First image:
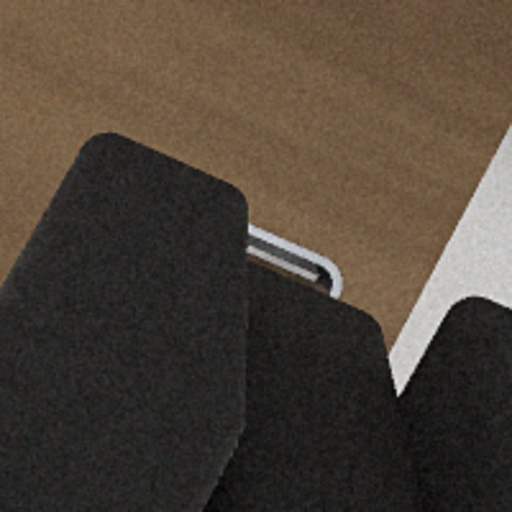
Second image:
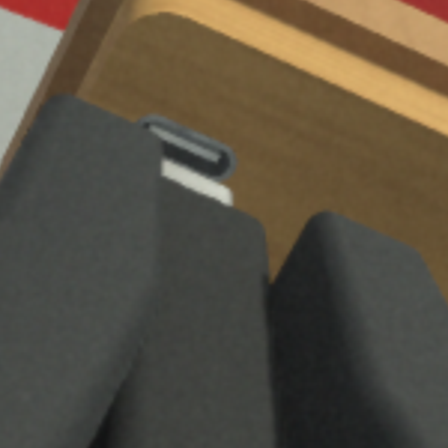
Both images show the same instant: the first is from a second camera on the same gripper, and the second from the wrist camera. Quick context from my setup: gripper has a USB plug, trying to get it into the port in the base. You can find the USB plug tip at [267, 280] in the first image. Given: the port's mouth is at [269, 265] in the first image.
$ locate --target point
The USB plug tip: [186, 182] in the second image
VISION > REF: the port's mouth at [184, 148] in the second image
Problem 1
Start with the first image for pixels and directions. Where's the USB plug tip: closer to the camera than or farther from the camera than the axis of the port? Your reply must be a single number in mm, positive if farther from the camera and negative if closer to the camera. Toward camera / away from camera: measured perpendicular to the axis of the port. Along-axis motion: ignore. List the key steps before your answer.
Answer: The first image: leading end at [267, 280], port at [269, 265]
The second image: leading end at [186, 182], port at [184, 148]
Let g be the gap along the axis, d the offset away from the first image's camera, and s the offset to the right in the first image
s ≈ -0.2 mm
In the first image it looks 0.9 mm out along the axis: 0.42 g + 0.91 d = 0.9
In the second image it looks 2.8 mm out along the axis: 0.48 g - 0.87 d + 0.09 s = 2.8
Solving: g = 4.2 mm, d = -0.9 mm
Answer: -0.9
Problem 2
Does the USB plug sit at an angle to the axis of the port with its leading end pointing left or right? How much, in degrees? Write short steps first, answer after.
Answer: Leading end at [267, 280]
20 mm back along its center line: [284, 463]
If it were straight, that would be at [284, 463]
The difference has a component of 0.0 px right
At about 21.04 px/mm, that's 0.0 / 21.04 = 0.0 mm
Its back end leans asin(0.0 / 20) = 0° that way
Answer: 0 deg
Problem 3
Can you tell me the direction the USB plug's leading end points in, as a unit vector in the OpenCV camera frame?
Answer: [0.00, -0.19, 0.98]
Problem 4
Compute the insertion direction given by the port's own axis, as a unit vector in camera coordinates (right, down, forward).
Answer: [0.00, -0.19, 0.98]
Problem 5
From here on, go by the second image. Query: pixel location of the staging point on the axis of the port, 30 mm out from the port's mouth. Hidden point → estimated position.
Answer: [179, 391]
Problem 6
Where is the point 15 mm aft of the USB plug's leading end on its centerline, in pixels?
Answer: [185, 293]
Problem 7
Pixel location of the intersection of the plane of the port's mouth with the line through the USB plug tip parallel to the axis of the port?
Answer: [187, 157]
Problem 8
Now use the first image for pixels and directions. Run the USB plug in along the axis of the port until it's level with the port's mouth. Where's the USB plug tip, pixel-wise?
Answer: [265, 251]
